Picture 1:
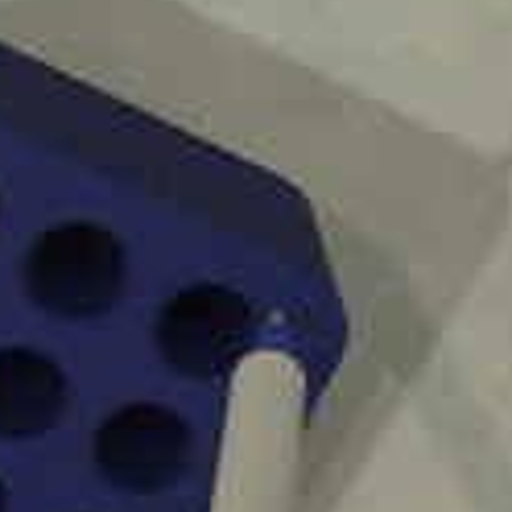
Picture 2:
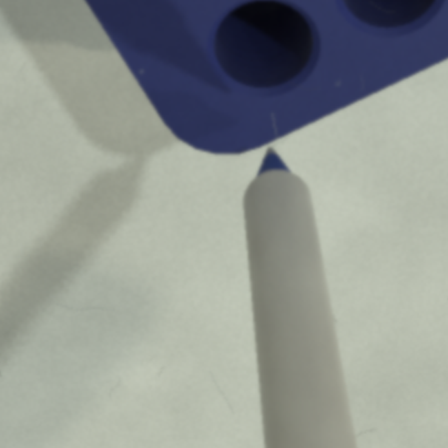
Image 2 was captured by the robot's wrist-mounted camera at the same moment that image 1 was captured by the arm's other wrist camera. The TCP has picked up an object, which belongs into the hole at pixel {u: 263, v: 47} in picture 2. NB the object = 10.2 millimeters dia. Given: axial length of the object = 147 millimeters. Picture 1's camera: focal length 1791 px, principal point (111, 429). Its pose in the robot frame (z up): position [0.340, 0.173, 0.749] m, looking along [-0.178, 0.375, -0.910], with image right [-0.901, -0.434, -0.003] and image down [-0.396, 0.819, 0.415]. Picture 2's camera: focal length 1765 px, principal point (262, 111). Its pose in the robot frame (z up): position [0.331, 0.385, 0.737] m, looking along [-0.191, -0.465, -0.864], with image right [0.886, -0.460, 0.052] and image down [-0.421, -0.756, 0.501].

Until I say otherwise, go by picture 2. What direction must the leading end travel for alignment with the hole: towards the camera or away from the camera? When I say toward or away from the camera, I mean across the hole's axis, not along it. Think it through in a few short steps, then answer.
Picture 2: leading end at (270, 149), hole at (263, 47)
Picture 1: leading end at (277, 315), hole at (209, 334)
Let g be the gap along the axis, d the offset away from picture 2's camera, and s the offset to the right in picture 2
s ≈ -0.7 mm
In picture 2 it looks 16.2 mm out along the axis: 0.47 g + 0.88 d = 16.2
In picture 1 it looks -1.6 mm out along the axis: 0.37 g - 0.52 d - 0.77 s = -1.6
Solving: g = 11.5 mm, d = 12.3 mm
Final answer: towards
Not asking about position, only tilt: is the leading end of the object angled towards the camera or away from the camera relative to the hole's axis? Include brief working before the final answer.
If it were straight, the object would be seen about 31° from end-on
It's seen about 22° from end-on
Its back end leans 31 - 22 = 9° towards the camera, so its leading end points away from the camera
Final answer: away
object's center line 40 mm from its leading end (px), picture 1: (259, 452)
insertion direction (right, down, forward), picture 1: [0.00, -0.42, 0.91]
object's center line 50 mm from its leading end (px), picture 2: (289, 288)
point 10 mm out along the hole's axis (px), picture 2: (267, 77)
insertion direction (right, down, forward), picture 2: [-0.05, -0.50, 0.86]
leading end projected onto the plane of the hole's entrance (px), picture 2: (266, 113)
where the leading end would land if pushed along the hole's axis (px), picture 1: (271, 288)
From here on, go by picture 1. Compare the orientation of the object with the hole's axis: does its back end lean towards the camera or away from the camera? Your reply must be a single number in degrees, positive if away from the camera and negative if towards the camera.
5
